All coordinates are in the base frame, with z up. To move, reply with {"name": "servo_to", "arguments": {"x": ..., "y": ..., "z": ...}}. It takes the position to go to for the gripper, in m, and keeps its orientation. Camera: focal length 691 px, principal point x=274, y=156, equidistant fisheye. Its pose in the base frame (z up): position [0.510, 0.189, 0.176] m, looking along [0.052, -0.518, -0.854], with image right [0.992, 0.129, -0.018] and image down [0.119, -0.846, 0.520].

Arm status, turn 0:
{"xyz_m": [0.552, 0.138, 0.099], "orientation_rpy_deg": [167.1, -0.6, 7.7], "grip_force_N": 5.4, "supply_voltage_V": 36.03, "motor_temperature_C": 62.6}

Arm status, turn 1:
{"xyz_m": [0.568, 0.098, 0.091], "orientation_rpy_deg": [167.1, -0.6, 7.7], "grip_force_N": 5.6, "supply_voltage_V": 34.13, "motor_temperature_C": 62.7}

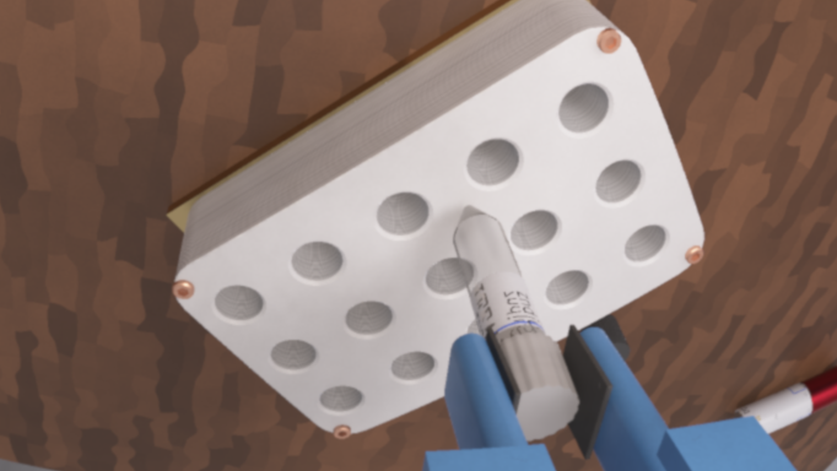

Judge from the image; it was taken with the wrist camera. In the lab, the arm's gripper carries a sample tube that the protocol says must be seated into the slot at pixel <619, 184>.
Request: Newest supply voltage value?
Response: 34.13 V
